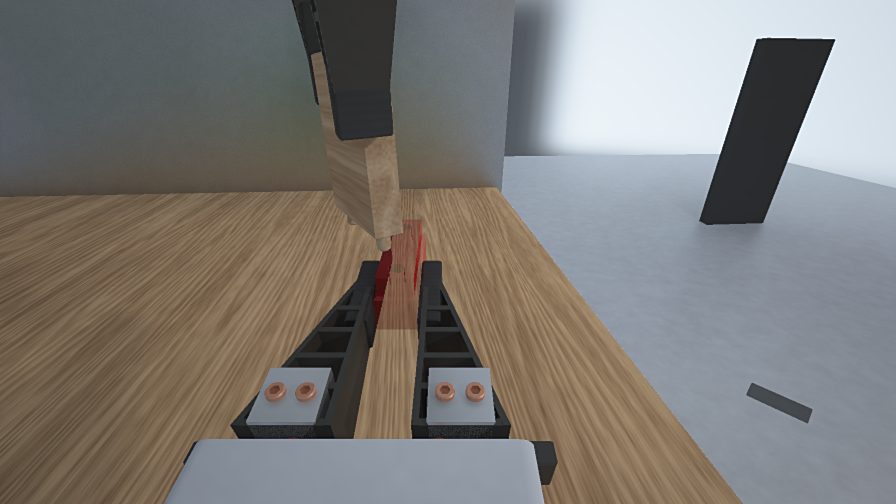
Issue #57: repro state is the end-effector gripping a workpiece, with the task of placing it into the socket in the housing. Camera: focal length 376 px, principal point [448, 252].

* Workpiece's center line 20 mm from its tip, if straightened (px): [361, 187]
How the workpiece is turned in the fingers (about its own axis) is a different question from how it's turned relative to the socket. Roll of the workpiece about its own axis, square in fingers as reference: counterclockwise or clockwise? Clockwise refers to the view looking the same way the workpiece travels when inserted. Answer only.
Counterclockwise
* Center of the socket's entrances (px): [401, 245]
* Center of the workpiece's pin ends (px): [367, 235]
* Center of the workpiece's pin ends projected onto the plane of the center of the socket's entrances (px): [369, 248]
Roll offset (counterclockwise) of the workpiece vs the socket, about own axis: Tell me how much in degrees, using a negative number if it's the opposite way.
31.9
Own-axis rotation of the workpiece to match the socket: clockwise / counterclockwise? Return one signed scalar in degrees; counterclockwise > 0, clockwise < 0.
-31.9
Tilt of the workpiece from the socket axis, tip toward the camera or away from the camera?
Toward
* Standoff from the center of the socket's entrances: 6.1 mm
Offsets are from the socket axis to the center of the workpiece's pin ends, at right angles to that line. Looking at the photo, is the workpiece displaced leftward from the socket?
Yes
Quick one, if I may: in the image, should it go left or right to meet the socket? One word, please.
right
